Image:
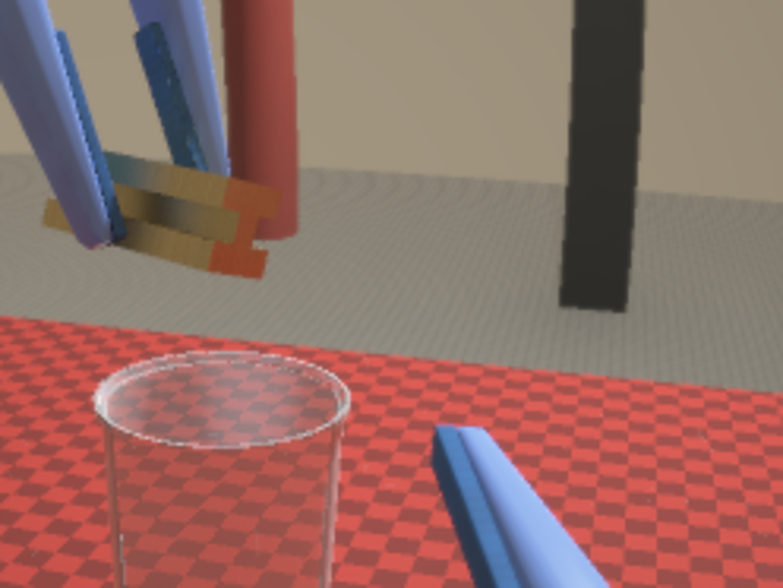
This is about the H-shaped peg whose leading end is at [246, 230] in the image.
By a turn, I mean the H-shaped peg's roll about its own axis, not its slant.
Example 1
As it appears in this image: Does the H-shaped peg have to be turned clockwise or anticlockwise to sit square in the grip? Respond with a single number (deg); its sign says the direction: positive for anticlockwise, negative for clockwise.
18

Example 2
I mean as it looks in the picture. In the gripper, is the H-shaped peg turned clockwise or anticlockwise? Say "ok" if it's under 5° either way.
clockwise
